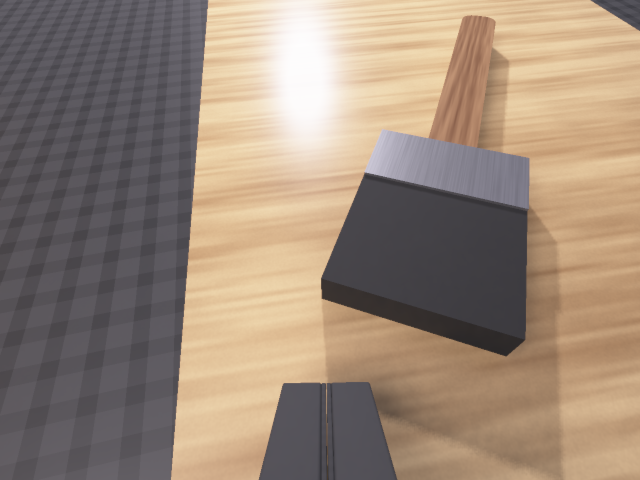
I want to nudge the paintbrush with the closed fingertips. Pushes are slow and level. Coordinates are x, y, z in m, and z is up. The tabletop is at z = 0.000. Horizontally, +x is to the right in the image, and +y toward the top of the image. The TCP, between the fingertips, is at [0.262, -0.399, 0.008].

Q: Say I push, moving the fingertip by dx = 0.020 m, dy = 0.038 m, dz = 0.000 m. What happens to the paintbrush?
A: It slides along with almost no turn.

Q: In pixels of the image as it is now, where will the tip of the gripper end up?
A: [393, 275]

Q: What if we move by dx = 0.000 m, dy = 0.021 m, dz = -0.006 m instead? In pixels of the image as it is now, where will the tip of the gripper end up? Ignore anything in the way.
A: [325, 340]
